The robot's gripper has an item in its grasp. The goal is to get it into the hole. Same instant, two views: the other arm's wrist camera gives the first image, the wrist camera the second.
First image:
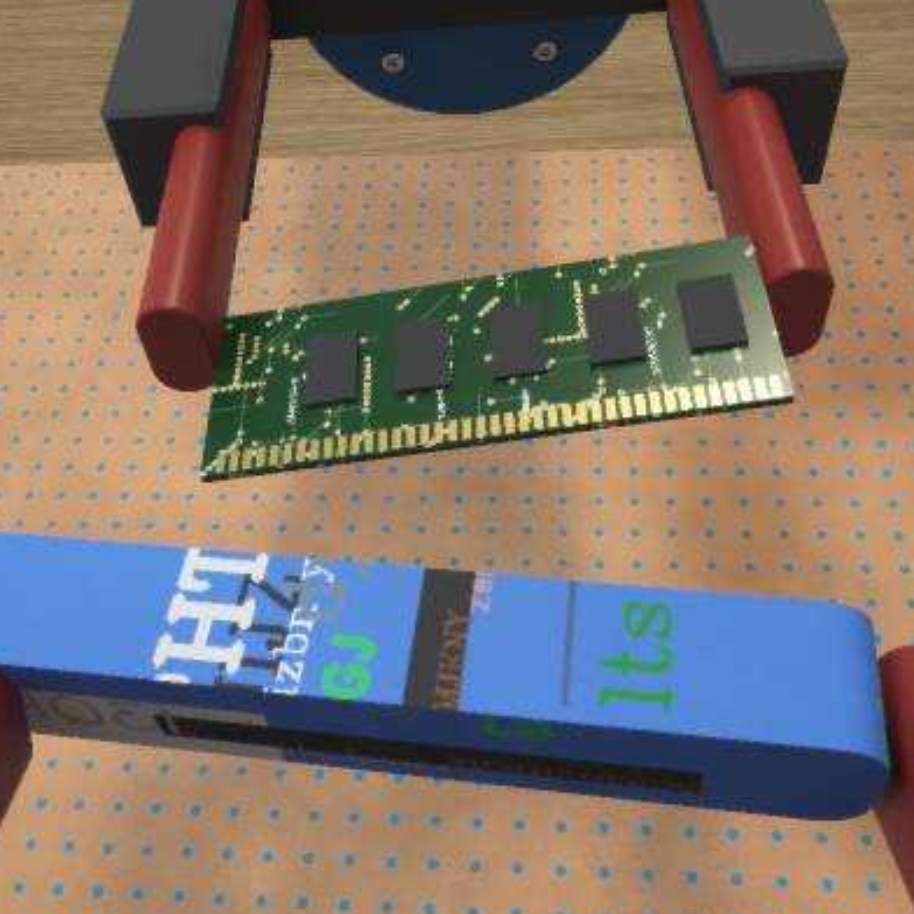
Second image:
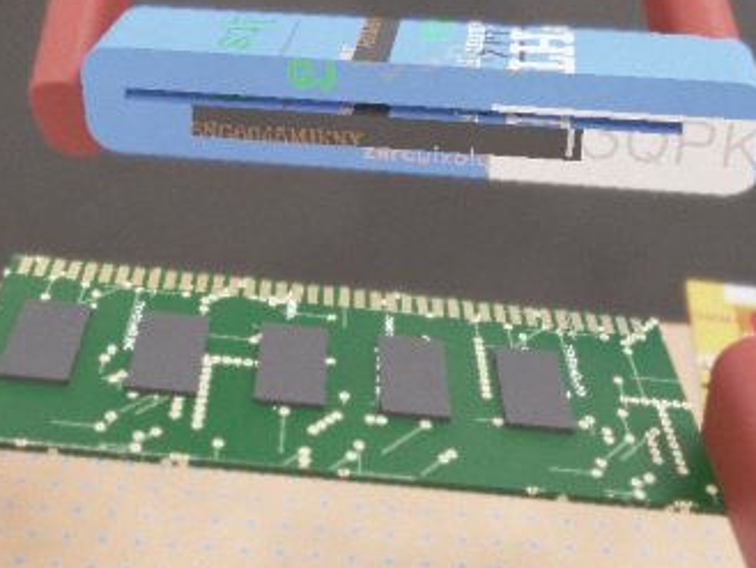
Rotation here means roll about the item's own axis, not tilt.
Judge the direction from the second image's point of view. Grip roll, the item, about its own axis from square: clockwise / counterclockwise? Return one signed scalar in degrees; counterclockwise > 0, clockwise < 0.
-8
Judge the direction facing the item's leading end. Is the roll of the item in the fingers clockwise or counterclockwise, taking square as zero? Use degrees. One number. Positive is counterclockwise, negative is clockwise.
+8
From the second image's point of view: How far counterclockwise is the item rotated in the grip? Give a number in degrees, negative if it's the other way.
-8
